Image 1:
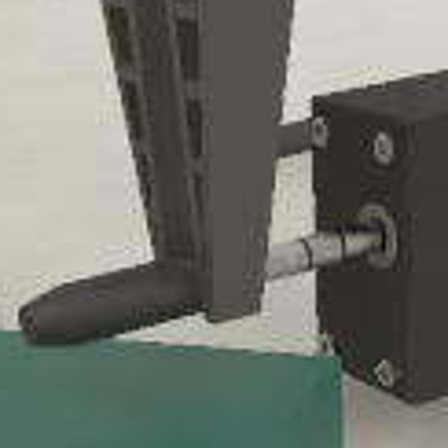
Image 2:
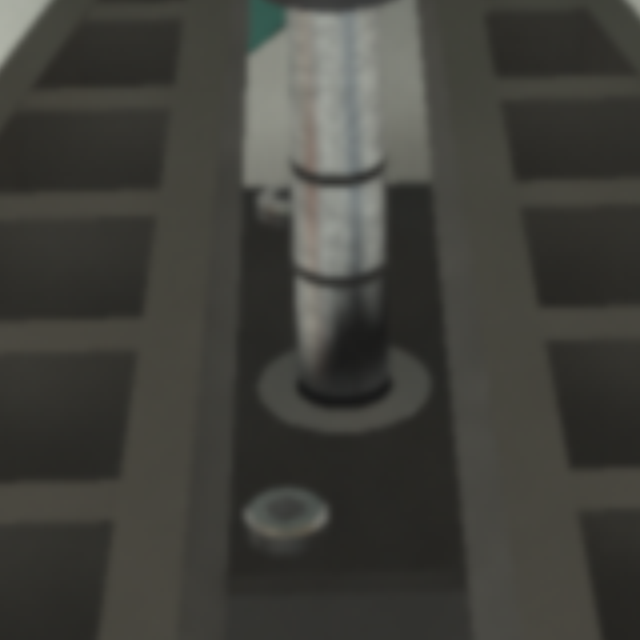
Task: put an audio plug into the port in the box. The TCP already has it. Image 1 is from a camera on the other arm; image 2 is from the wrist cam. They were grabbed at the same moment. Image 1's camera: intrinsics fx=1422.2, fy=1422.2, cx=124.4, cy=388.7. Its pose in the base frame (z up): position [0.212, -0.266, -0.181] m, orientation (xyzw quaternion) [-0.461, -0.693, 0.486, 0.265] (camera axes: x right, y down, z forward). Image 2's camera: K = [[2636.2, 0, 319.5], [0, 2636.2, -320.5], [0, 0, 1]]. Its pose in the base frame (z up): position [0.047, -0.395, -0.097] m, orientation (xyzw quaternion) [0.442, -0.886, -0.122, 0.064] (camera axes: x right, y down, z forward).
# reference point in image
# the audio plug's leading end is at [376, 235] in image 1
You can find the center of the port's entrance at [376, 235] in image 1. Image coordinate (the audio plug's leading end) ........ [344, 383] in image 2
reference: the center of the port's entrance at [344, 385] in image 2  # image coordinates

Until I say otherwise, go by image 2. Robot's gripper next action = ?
It's lined up and straight, so guide it straight in.
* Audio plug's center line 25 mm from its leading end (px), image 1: [262, 265]
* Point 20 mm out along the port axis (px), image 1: [286, 258]
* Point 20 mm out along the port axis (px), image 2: [337, 121]
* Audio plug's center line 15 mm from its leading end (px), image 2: [338, 186]
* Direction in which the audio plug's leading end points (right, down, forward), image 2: [0.03, 0.96, 0.27]
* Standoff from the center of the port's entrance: 0.2 mm
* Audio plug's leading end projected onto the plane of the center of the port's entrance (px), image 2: [344, 385]
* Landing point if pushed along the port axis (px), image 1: [376, 235]
